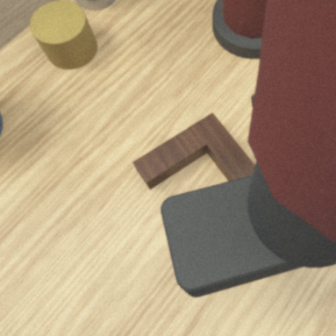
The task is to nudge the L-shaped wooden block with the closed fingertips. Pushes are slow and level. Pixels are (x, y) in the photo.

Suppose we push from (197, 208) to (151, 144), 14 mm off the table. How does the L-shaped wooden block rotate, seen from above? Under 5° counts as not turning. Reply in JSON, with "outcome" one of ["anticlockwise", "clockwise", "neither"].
{"outcome": "clockwise"}
